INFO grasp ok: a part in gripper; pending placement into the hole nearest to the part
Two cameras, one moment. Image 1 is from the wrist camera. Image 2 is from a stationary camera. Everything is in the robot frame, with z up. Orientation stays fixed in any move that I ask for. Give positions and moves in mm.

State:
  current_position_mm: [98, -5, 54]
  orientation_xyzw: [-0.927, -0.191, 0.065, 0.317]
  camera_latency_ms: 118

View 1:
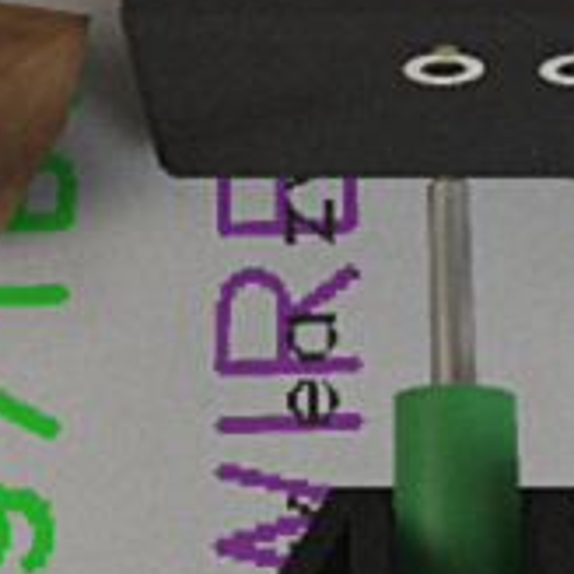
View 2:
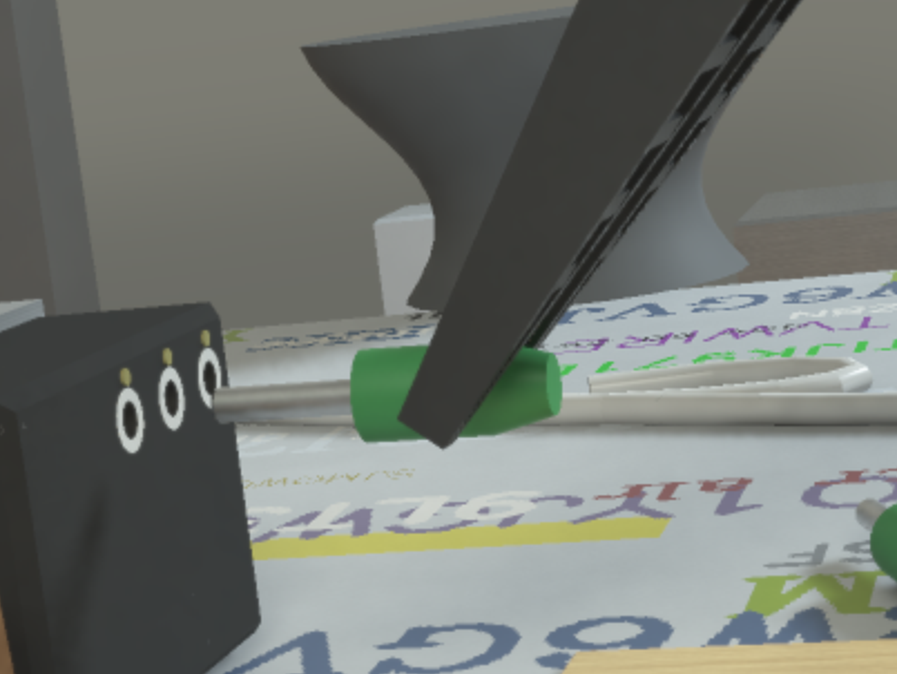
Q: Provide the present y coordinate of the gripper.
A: -5
